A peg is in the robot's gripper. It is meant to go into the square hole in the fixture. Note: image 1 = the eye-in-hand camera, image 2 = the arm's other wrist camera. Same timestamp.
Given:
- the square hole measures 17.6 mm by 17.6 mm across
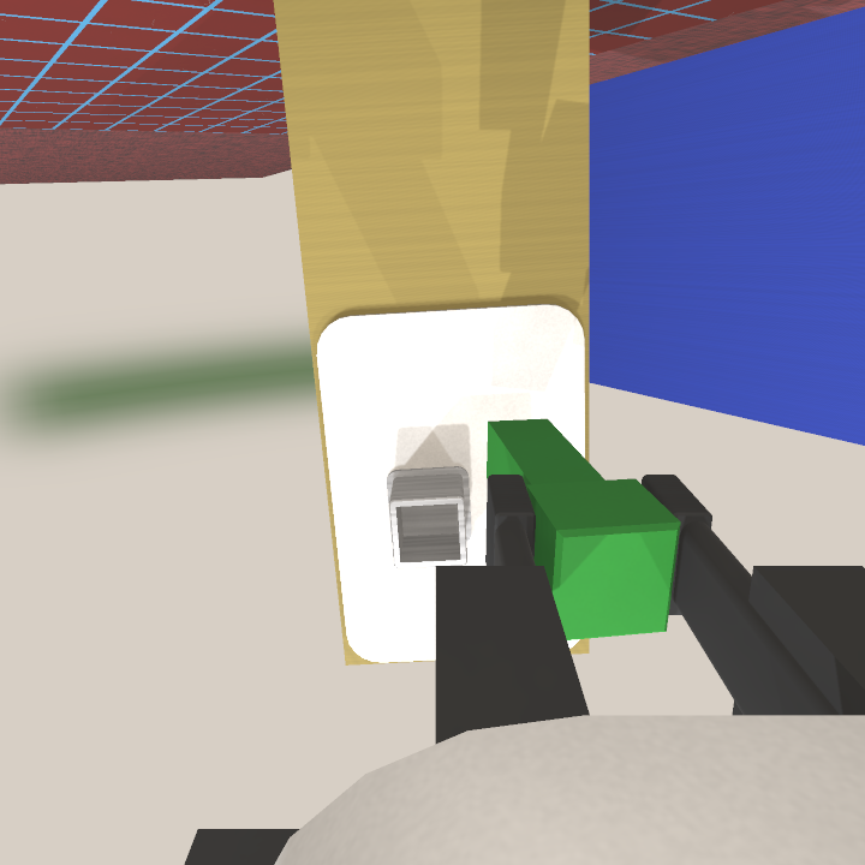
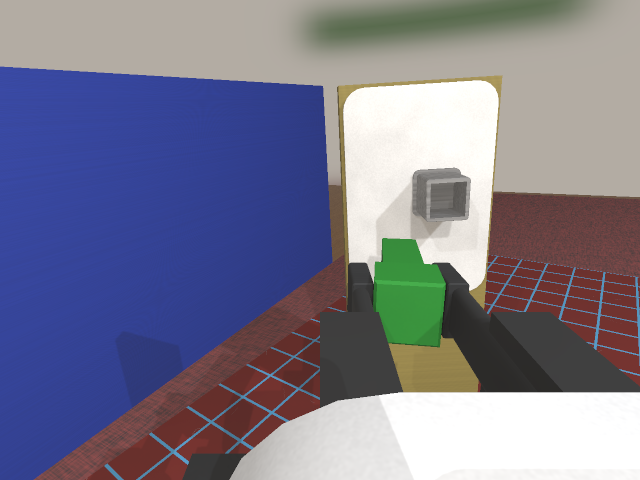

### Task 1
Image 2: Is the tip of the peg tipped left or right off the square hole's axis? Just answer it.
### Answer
Right

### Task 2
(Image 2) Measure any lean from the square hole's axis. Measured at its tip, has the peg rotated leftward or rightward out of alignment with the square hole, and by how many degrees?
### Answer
Rightward, 9°

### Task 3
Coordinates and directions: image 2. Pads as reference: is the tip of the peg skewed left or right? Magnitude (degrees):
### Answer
Right, 8°

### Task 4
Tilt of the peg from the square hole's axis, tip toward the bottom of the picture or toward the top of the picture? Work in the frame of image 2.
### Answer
Down

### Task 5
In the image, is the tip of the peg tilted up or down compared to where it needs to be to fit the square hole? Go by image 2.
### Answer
down

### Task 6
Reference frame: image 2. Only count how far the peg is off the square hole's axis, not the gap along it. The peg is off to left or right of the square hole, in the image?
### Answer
Left

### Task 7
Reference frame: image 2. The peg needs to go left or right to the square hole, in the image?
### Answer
Right

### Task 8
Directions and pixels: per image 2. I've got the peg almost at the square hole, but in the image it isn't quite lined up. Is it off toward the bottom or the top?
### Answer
bottom

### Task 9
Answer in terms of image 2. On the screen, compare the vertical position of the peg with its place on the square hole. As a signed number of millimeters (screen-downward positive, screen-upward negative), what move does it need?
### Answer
-27.0 mm

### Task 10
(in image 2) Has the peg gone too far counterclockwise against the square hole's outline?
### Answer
No

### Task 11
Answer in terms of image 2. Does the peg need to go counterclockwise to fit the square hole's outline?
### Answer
Yes
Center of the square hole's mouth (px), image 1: x=428, y=533
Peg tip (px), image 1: x=516, y=448
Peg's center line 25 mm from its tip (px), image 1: x=543, y=485
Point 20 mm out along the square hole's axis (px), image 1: x=427, y=565
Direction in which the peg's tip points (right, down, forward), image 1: [-0.15, -0.33, 0.93]
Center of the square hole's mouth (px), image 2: x=448, y=200
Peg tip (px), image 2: x=397, y=254
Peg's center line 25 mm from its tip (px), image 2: x=400, y=270
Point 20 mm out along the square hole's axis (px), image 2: x=462, y=209
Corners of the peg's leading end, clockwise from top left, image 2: x=382, y=238, x=415, y=239, x=413, y=270, x=380, y=268
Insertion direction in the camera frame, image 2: [-0.01, -0.31, 0.95]
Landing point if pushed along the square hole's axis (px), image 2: x=396, y=251
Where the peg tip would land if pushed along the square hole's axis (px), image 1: x=515, y=444

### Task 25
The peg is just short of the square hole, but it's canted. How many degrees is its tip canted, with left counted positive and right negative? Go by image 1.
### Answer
+8°

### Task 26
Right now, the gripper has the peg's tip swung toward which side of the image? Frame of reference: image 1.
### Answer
Left

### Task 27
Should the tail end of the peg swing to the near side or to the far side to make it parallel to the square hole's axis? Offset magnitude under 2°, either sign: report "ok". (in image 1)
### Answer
Near side

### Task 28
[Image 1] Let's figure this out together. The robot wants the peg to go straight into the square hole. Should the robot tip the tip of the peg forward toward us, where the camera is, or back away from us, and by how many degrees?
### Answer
Back away from us, 4 degrees.
